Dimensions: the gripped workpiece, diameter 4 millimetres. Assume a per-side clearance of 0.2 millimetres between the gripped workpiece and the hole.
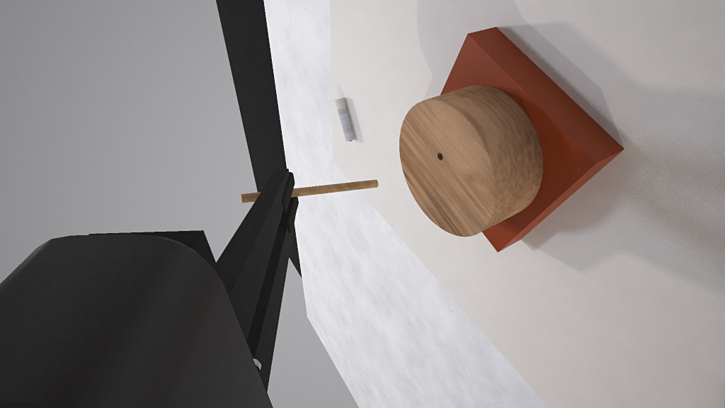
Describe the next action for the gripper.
Tilt the gripped workpiece's back end 14.1 degrees toward the bottom of the picture and 3.5 degrees nearer to the camera, pivoting on its tip. Shift the gripped workpiece 1.0 mm toward the top of the picture. Then push it straight in.
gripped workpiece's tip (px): (376,183)
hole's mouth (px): (440,156)
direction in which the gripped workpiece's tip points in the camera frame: [0.93, -0.12, 0.34]
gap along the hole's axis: 41.7 mm
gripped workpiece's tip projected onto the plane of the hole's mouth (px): (440,158)
